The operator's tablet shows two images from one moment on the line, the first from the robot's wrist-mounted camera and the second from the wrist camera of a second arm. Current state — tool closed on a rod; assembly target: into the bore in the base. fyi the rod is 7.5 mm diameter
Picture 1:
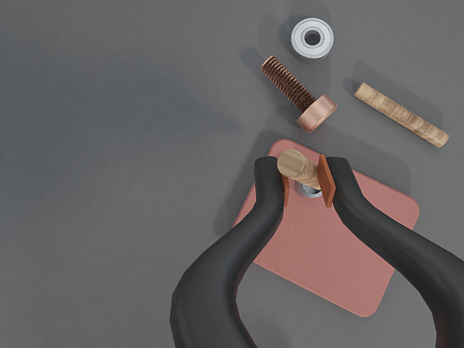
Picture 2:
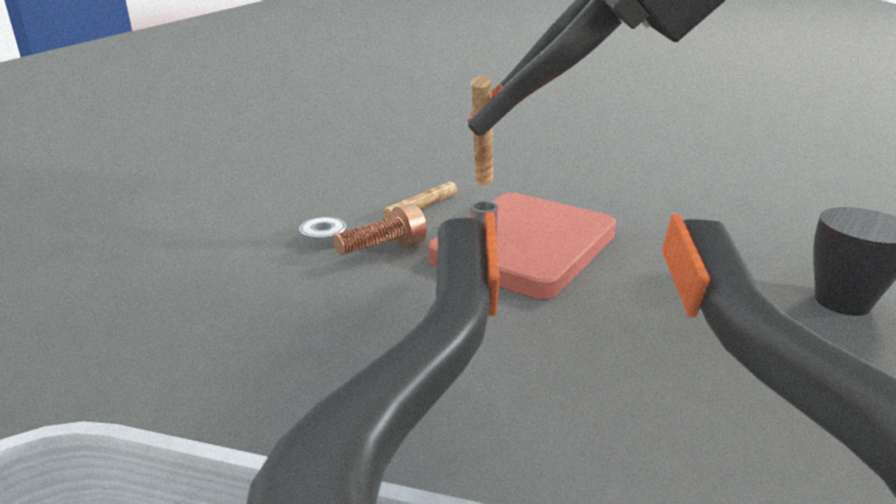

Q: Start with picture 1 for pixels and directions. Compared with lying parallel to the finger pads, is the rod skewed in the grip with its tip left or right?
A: right
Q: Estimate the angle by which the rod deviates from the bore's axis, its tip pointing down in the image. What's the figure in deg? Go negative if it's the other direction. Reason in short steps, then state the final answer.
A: Tip at (319, 180)
30 mm back along its center line: (304, 171)
If it were straight, that would be at (341, 172)
The difference has a component of 2.5 px up in the image
At about 3.2 px/mm, that's 2.5 / 3.2 = 0.8 mm
Its rear end leans asin(0.8 / 30) = 2° that way, so its tip points down in the image
=> +2
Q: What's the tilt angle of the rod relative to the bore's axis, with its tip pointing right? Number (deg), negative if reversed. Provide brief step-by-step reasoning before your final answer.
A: Tip at (319, 180)
30 mm back along its center line: (304, 171)
If it were straight, that would be at (341, 172)
The difference has a component of 35.5 px left
At about 3.24 px/mm, that's 35.5 / 3.24 = 11.0 mm
Its rear end leans asin(11.0 / 30) = 22° that way, so its tip points right
=> +22
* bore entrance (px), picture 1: (313, 183)
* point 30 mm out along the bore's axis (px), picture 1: (330, 177)
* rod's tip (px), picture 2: (484, 179)
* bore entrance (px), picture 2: (484, 206)
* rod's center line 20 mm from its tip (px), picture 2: (483, 142)
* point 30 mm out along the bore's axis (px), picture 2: (486, 138)
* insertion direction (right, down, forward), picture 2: [-0.01, 0.89, 0.46]
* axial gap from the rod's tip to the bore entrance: 12.2 mm
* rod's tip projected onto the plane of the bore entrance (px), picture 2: (483, 206)
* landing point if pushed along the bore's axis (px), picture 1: (313, 182)
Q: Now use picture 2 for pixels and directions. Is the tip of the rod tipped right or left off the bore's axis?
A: right
